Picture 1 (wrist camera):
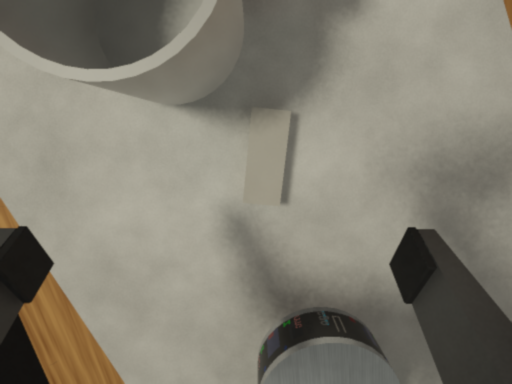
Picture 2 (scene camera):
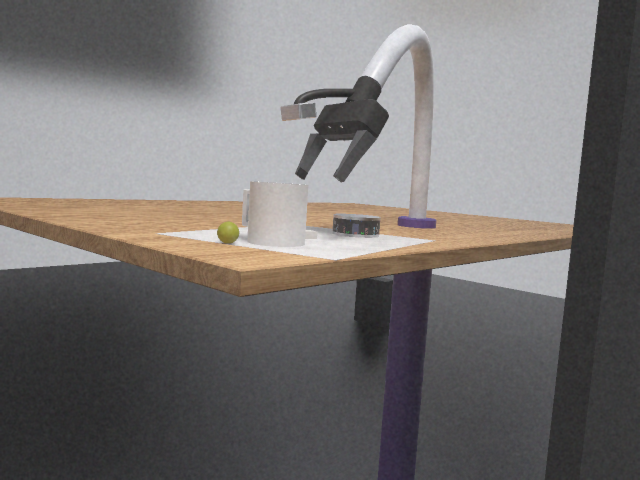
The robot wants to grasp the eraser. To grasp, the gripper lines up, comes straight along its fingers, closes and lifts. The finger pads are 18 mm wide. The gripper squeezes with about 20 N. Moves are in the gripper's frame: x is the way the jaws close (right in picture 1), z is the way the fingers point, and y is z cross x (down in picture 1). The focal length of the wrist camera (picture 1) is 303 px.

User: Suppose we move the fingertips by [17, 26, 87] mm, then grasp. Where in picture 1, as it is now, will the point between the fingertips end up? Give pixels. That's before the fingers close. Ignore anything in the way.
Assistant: [265, 152]

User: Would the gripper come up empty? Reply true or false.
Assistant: false
